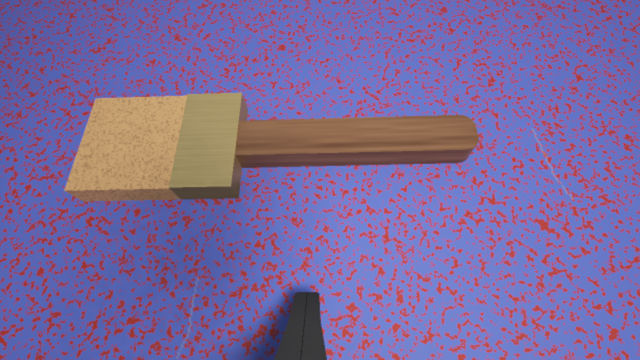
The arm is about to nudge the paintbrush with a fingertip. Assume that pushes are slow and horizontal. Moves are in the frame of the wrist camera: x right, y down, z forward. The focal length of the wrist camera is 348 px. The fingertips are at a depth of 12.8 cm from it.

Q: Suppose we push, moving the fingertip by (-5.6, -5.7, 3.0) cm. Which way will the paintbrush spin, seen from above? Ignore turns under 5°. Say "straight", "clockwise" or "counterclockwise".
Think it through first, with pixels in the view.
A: The push goes from (307, 298) to (187, 149).
In the view, it goes mostly up.
The center of mass is at (237, 144).
The push's line passes left of the center of mass.
Pushing up, left of the center of mass, turns it clockwise.
Answer: clockwise
